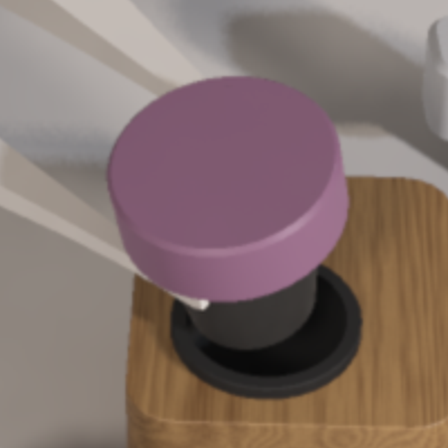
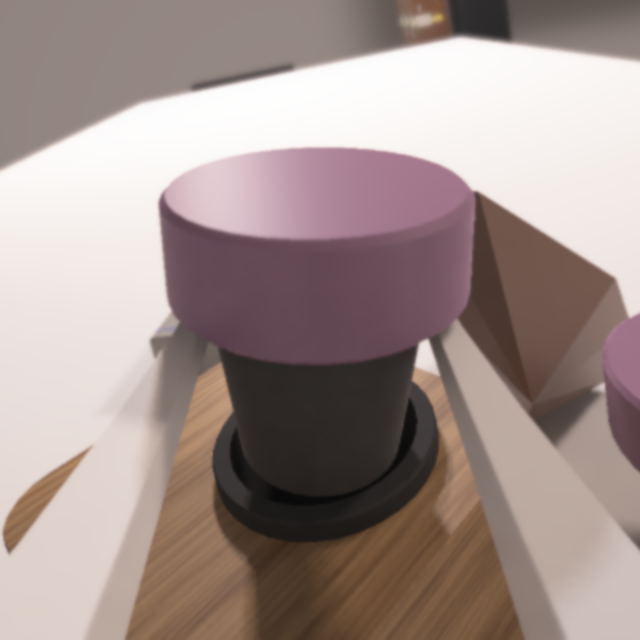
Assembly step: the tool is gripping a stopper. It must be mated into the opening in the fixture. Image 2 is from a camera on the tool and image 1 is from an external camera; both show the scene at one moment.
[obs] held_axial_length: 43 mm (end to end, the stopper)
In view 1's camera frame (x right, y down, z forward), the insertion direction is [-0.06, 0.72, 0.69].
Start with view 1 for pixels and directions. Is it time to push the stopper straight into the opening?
No. Tilt the stopper's upper end 8° to the right and 7° further from the camera, pivoting on its leading end. Shift the stopper 3.1 mm to the right and 2.9 mm nearer to the camera. Then push it straight in.
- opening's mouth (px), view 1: [266, 316]
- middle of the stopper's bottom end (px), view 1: [251, 297]
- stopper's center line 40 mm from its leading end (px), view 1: [224, 169]
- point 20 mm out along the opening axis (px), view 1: [269, 246]
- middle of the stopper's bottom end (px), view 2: [319, 431]
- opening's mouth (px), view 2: [322, 427]
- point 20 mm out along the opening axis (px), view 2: [297, 323]
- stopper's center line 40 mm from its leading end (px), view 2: [315, 199]
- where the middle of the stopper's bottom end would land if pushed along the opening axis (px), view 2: [322, 444]
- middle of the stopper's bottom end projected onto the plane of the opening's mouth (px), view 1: [251, 306]
